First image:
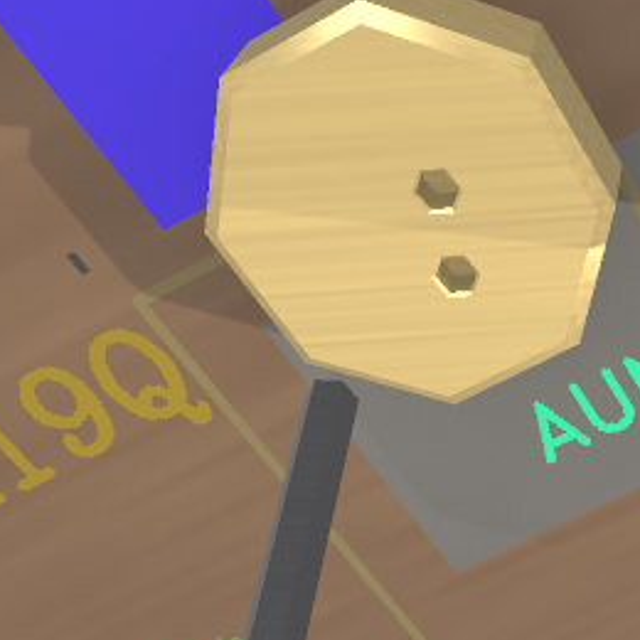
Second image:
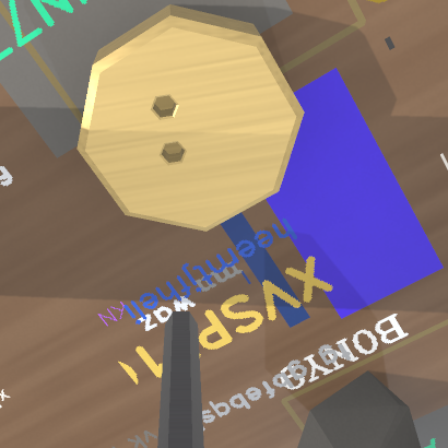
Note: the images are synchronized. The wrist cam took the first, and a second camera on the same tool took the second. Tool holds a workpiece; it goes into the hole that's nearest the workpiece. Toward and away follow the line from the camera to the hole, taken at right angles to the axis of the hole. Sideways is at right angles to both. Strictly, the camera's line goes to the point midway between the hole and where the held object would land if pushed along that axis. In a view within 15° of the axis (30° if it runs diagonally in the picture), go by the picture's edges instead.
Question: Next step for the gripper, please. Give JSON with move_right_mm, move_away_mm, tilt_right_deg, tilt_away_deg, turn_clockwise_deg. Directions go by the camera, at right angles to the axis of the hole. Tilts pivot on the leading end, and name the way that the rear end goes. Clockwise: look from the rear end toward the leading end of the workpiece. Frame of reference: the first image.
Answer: {"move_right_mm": 1.9, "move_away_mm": 2.8, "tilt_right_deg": -5, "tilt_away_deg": -9, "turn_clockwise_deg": -8}
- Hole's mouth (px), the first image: (437, 191)
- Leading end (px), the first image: (332, 396)
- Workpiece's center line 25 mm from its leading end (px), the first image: (286, 589)
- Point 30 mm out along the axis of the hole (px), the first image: (396, 293)
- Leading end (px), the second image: (181, 323)
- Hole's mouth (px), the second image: (173, 153)
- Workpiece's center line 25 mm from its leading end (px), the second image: (180, 420)
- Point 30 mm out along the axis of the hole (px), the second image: (174, 212)
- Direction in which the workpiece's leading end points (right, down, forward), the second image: [0.01, -0.23, 0.97]
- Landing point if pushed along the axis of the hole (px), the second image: (175, 166)
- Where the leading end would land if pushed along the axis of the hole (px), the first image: (430, 164)
